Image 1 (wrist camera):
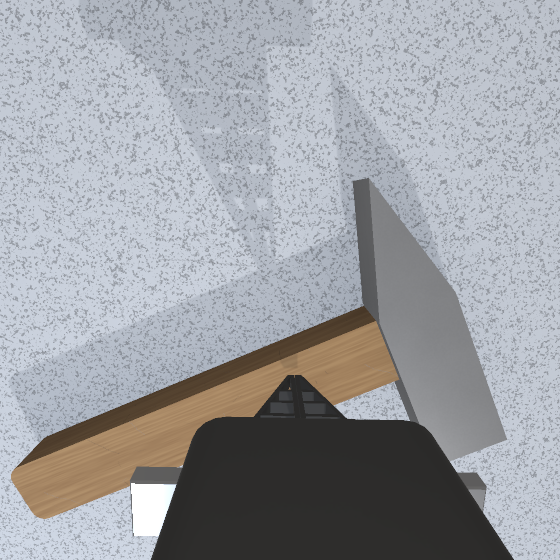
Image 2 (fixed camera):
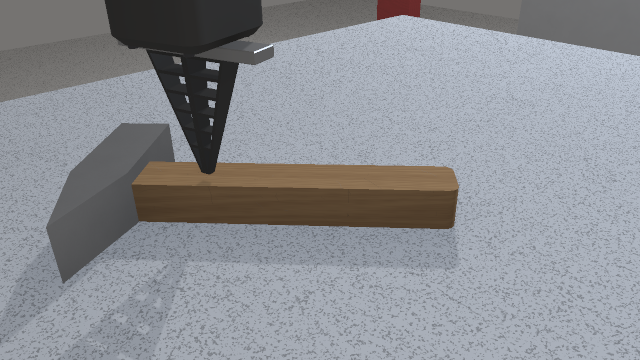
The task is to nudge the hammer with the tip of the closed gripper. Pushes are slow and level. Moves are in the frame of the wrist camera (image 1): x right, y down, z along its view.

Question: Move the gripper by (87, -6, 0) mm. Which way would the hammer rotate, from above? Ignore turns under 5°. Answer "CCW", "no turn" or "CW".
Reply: CCW

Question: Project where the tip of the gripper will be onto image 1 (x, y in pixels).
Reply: (503, 366)

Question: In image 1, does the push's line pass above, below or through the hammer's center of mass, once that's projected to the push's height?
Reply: Below it
